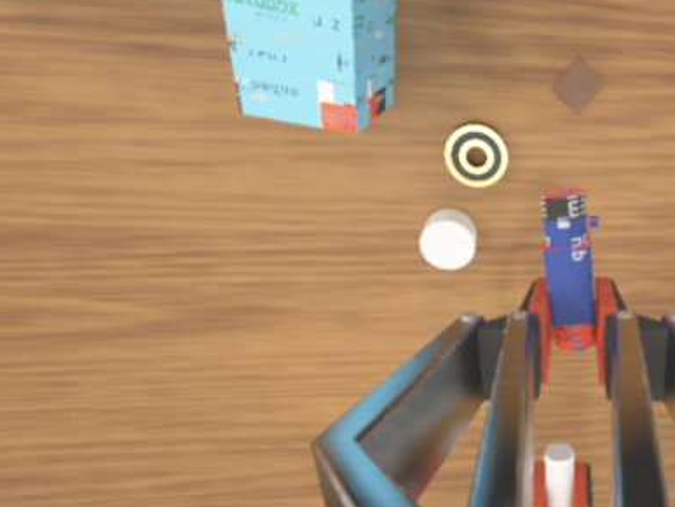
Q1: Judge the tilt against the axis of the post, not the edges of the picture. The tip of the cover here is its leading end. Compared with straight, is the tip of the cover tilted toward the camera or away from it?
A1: The tip is tilted 5.8° away from the camera.
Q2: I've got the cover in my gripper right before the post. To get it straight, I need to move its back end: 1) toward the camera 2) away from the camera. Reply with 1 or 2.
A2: 2
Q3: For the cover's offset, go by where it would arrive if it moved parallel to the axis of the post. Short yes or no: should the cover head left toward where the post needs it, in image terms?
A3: Yes
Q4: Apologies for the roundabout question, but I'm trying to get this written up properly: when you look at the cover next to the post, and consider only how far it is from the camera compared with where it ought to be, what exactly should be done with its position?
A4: Move it closer to the camera
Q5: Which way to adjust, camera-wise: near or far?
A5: Near.
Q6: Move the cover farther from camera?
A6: No
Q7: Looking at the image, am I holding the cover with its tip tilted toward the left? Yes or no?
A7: No
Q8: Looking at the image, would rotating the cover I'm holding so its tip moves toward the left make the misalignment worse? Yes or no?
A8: No
